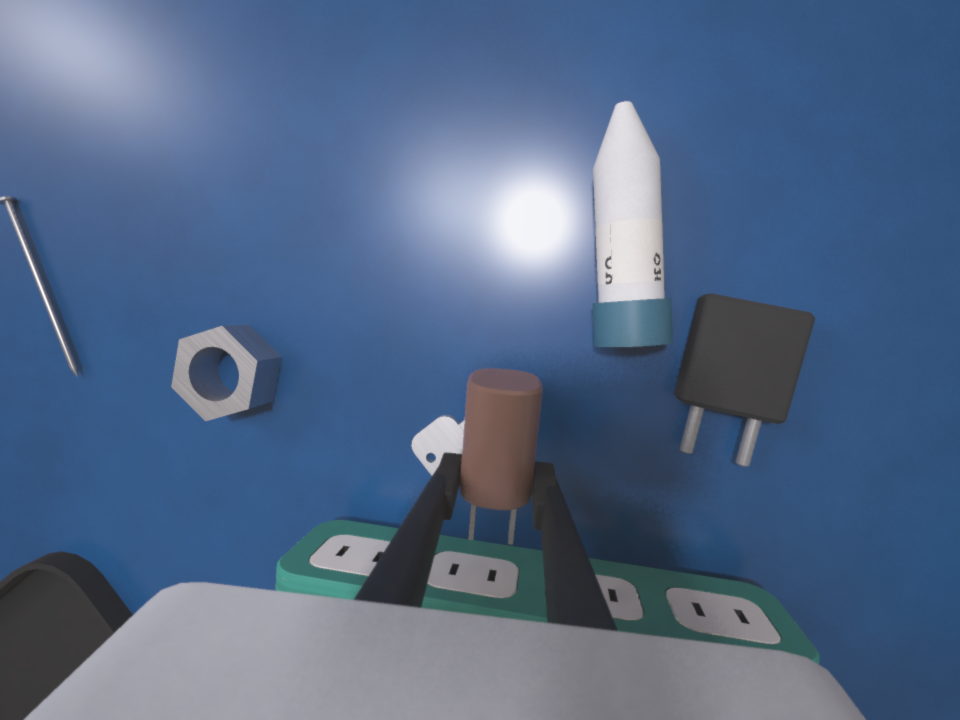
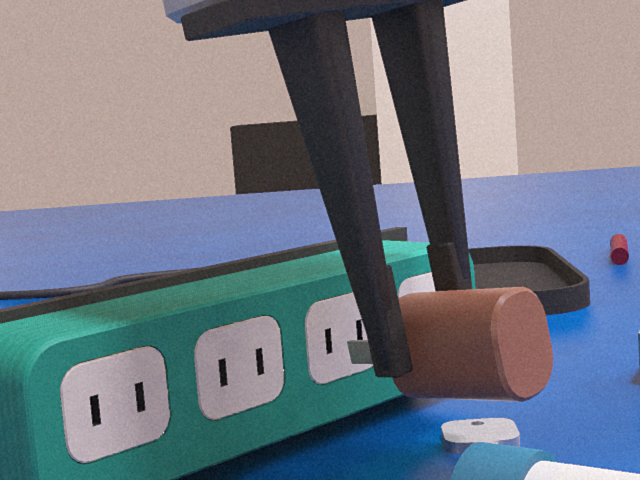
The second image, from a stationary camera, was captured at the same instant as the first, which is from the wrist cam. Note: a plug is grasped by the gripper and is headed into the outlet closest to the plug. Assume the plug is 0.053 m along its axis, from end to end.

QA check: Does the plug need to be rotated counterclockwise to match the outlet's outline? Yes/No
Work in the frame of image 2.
No

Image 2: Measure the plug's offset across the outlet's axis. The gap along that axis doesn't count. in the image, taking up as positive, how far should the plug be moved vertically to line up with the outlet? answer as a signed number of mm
+1.6 mm

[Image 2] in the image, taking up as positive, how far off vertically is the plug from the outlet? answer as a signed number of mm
-1.6 mm

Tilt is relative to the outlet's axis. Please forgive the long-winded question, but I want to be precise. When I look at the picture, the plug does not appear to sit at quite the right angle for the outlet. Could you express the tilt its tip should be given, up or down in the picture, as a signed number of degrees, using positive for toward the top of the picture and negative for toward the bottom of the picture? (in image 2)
+6°

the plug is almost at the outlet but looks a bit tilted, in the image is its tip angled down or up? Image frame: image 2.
its tip is angled down.

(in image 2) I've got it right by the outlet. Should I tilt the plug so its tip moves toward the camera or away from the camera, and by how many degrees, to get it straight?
Tip toward the camera, 2°

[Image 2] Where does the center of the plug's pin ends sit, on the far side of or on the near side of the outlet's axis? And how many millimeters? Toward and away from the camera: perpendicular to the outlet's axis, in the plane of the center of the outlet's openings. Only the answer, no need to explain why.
4.5 mm to the near side

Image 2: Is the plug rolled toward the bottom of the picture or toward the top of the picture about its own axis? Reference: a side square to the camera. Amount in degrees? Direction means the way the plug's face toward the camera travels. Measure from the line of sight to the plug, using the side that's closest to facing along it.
16° down
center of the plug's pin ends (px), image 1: [491, 537]
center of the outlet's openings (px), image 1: [472, 572]
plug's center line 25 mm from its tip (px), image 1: [497, 466]
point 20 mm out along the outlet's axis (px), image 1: [478, 514]
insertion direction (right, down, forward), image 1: [-0.09, 0.99, 0.11]
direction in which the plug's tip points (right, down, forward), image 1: [-0.08, 0.97, 0.22]
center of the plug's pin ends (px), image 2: [365, 345]
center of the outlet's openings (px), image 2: [344, 336]
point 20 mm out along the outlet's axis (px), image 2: [396, 343]
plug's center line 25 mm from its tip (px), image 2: [435, 344]
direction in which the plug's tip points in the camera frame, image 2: [-0.69, 0.08, 0.72]
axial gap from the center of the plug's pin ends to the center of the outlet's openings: 12.8 mm
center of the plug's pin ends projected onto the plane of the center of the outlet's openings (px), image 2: [332, 340]
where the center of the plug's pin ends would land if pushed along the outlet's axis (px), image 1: [487, 574]
